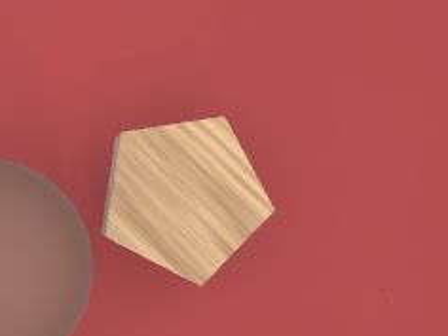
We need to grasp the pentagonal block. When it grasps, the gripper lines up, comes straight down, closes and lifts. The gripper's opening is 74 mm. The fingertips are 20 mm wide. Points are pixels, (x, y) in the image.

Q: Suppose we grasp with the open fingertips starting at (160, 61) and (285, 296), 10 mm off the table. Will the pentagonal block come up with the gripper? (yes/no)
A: yes
